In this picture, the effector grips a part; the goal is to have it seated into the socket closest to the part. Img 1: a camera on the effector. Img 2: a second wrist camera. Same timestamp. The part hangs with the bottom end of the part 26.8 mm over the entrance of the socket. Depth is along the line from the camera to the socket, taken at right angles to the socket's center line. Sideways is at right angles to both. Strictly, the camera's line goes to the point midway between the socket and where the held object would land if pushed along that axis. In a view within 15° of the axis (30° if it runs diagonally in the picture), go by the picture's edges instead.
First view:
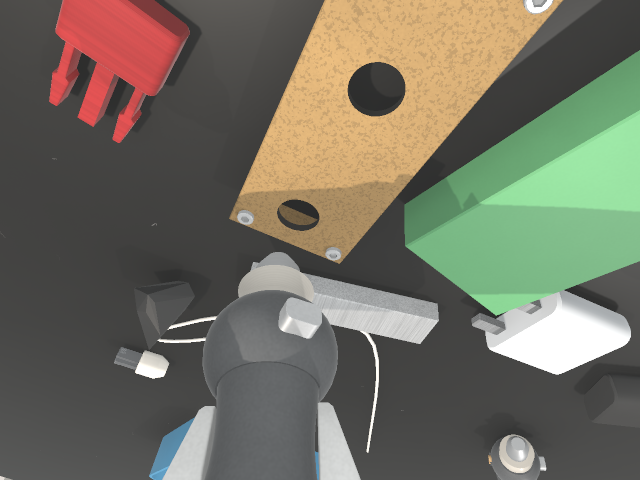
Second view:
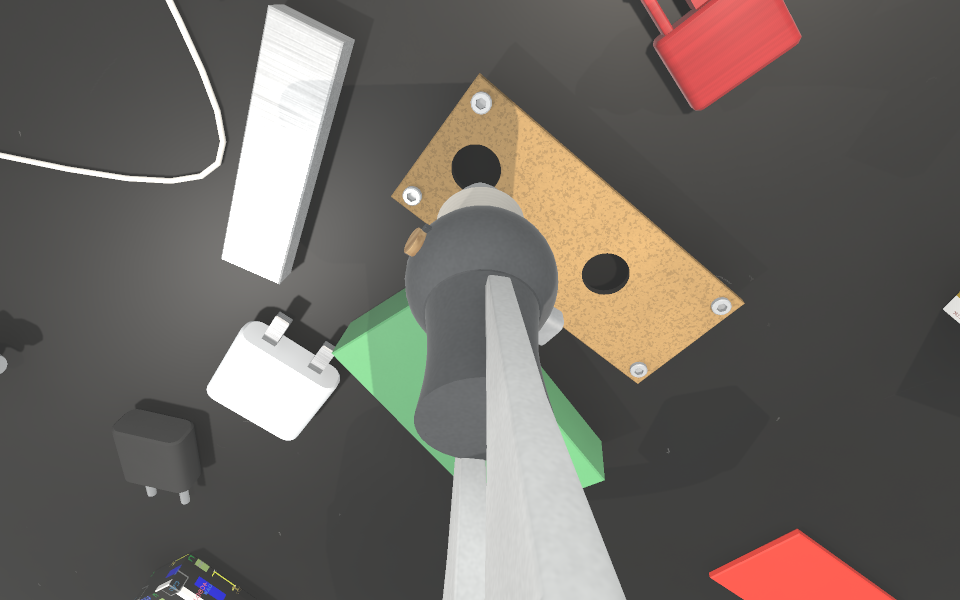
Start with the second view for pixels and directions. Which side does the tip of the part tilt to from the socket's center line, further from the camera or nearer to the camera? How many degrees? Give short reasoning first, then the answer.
Tip at (480, 196)
50 mm back along its center line: (482, 325)
If it were straight, that would be at (445, 285)
The difference has a component of 26.5 px further from the camera
At about 4.33 px/mm, that's 26.5 / 4.33 = 6.1 mm
Its tail end leans asin(6.1 / 50) = 7° that way, so its tip points nearer to the camera
Answer: 7 degrees nearer
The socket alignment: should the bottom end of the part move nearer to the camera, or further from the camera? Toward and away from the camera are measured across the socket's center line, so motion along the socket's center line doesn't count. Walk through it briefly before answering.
The second view: tip at (480, 196), socket at (476, 169)
The first view: tip at (278, 262), socket at (298, 215)
Let g be the gap along the axis, d the offset away from the second view's camera, and s the offset to the right in the second view
s ≈ 4.2 mm
In the second view it looks 5.9 mm out along the axis: 0.32 g + 0.95 d - 0.04 s = 5.9
In the first view it looks 16.0 mm out along the axis: 0.71 g - 0.02 d - 0.71 s = 16.0
Solving: g = 26.7 mm, d = -2.6 mm
Answer: Further
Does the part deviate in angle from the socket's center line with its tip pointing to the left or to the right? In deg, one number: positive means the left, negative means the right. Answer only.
+12
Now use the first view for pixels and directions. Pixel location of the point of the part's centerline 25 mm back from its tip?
(274, 321)
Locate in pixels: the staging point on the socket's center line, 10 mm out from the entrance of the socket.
(293, 235)
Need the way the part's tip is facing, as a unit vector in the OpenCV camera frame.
[-0.03, -0.60, 0.80]
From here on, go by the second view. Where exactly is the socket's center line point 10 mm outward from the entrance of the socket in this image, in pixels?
(471, 179)
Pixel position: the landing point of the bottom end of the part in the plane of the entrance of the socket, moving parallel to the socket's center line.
(491, 168)
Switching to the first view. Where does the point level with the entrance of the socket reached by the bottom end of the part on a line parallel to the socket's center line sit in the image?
(293, 206)
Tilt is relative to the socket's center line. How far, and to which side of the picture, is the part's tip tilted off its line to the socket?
7° to the left
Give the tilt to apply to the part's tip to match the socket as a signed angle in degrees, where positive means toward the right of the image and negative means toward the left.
+7°
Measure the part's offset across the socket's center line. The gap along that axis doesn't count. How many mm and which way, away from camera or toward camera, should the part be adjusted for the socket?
4.1 mm away from the camera.
